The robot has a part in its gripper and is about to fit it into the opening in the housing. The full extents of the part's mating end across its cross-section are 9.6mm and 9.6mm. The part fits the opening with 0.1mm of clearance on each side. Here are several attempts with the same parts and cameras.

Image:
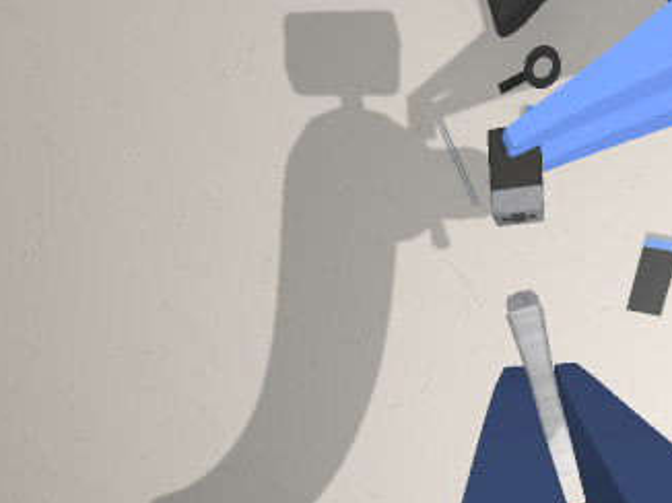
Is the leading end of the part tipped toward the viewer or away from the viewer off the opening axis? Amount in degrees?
0.8° away

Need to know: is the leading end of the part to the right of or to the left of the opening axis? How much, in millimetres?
0.8 mm left
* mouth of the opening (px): (518, 218)
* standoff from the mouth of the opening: 22.8 mm

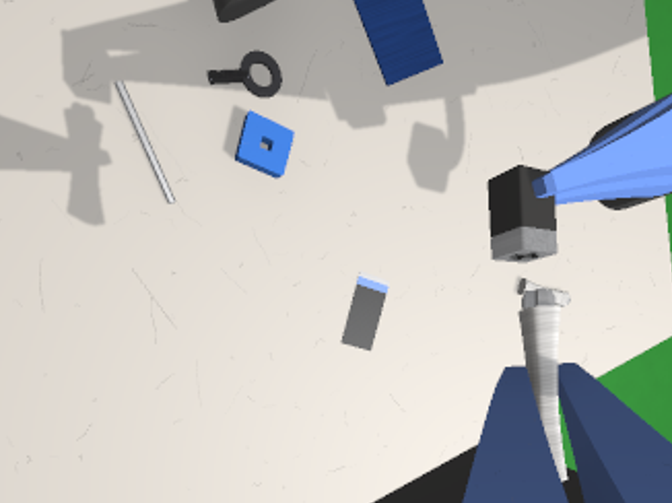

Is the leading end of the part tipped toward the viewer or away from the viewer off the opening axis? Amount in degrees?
0.0°

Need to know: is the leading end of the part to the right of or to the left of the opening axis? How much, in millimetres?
3.7 mm right
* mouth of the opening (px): (524, 256)
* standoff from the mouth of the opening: 11.2 mm

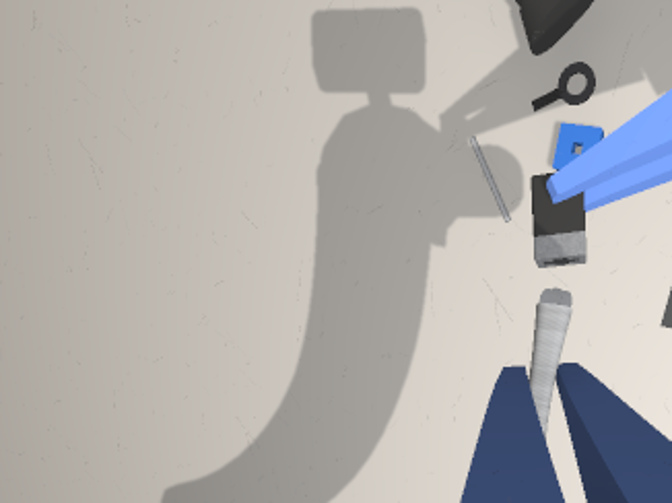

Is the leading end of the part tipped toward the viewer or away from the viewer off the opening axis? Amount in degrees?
4.9° away

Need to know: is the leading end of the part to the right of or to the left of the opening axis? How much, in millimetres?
1.4 mm left
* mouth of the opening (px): (561, 261)
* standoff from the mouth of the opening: 8.8 mm

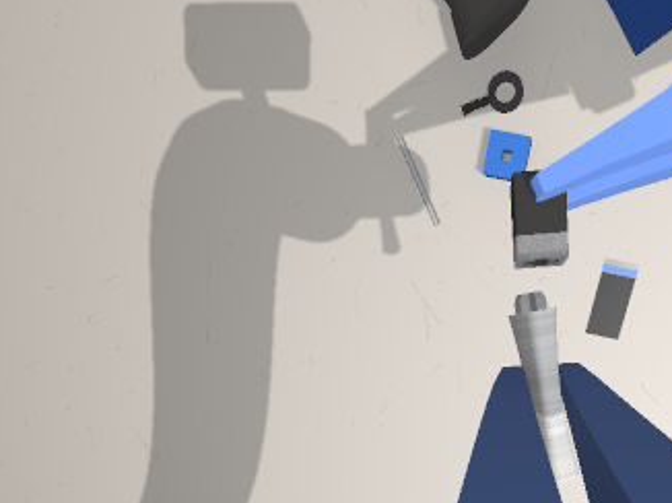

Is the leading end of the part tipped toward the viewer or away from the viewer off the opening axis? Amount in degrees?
5.8° toward

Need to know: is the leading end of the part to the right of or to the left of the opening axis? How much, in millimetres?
3.7 mm left
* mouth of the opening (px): (540, 262)
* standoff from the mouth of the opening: 8.6 mm

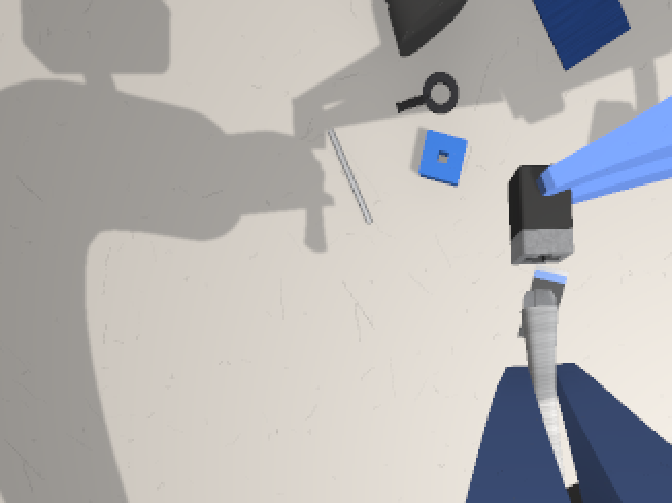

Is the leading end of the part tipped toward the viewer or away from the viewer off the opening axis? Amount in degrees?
0.0°

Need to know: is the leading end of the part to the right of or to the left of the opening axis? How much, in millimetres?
1.5 mm left
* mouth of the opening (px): (541, 258)
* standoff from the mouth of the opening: 8.6 mm

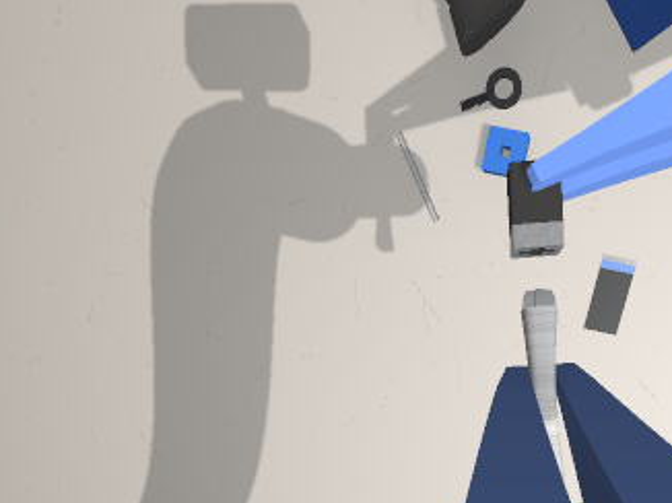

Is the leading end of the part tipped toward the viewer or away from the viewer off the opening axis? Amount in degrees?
0.0°

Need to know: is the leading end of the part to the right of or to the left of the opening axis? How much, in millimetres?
0.0 mm
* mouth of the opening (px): (536, 251)
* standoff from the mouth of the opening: 11.5 mm

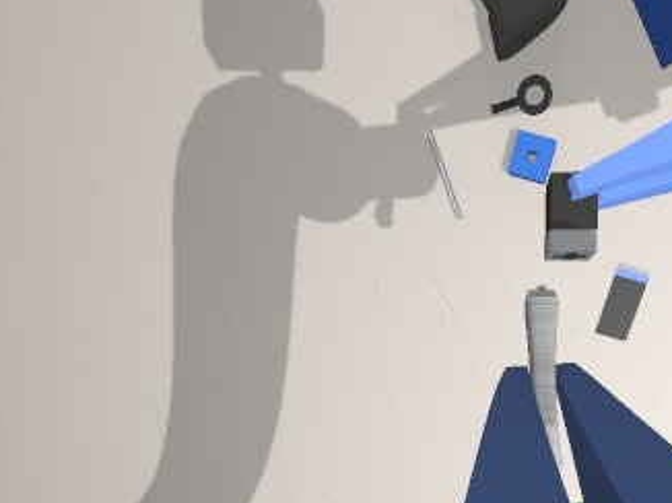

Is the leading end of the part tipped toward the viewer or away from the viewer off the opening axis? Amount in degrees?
18.9° away

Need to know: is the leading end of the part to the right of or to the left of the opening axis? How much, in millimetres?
8.7 mm left
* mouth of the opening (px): (569, 256)
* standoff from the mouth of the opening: 11.8 mm

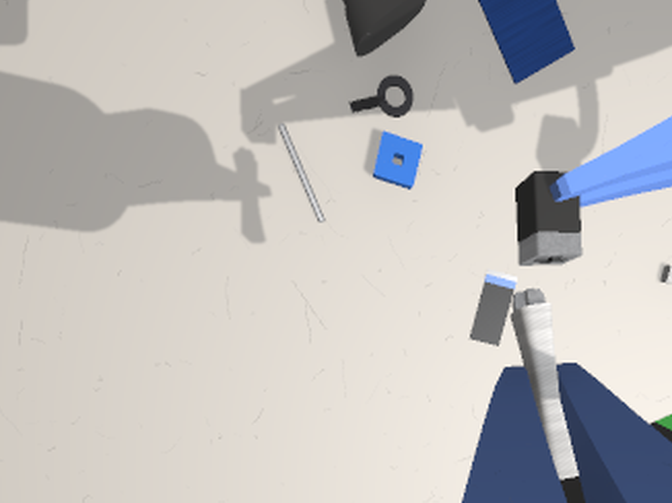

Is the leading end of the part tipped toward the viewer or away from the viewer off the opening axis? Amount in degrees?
2.9° away

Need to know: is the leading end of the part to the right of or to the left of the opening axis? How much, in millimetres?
7.4 mm left
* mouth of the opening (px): (549, 260)
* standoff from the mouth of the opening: 9.3 mm
